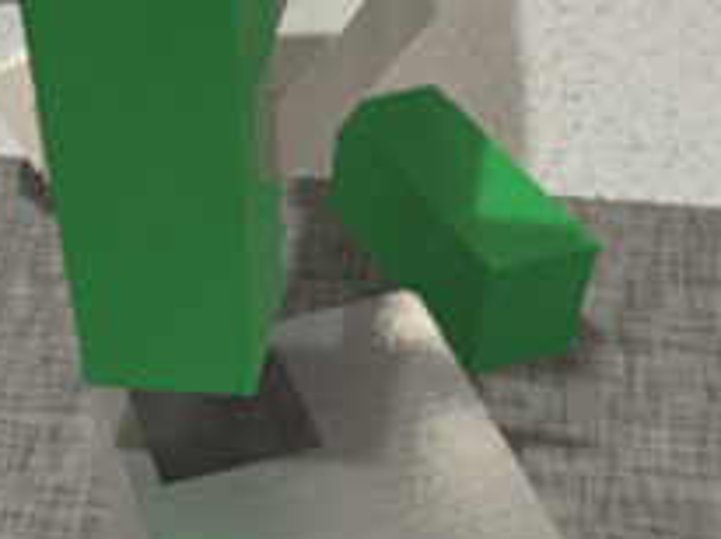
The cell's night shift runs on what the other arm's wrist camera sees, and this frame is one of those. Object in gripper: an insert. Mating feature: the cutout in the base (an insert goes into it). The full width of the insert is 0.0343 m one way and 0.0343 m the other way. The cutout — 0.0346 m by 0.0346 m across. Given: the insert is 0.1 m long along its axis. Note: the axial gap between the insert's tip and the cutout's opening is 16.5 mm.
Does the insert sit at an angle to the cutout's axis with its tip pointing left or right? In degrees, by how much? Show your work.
Tip at [186, 335]
50 mm back along its center line: [161, 92]
If it were straight, that would be at [163, 90]
The difference has a component of 2.2 px left
At about 5.74 px/mm, that's 2.2 / 5.74 = 0.4 mm
Its rear end leans asin(0.4 / 50) = 0° that way
Answer: 0°

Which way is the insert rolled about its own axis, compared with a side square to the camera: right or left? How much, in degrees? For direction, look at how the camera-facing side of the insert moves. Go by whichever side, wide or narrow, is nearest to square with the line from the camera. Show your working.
Across its tip, its midline runs from [105, 331] to [268, 338]
Square to the camera, that would run from [103, 346] to [269, 324]
So it's rolled about 15° left
Answer: 15° left

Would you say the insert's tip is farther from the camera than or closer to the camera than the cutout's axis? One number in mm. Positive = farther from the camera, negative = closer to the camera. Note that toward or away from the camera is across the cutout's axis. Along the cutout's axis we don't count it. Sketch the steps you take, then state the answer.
Tip at [186, 335], cutout at [221, 414]
Gap along the axis ≈ 16.5 mm
Pushed straight in, it lands at [192, 401]
Its miss has a component of 16.5 px farther from the camera
Scale that way ≈ 3.05 px/mm
Offset = 16.5 / 3.05 = 5.4 mm
Answer: 5.4

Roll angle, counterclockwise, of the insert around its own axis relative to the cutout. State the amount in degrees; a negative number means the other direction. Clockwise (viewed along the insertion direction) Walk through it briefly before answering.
Across its tip, its midline runs from [105, 331] to [268, 338]
Matched to the cutout, that would run from [105, 355] to [266, 315]
So it's rolled about 26° clockwise
Answer: -26

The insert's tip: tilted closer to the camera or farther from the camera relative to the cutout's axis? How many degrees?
1° farther
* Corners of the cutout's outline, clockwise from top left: [124, 384], [277, 347], [324, 446], [161, 486]
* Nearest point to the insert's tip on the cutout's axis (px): [216, 348]
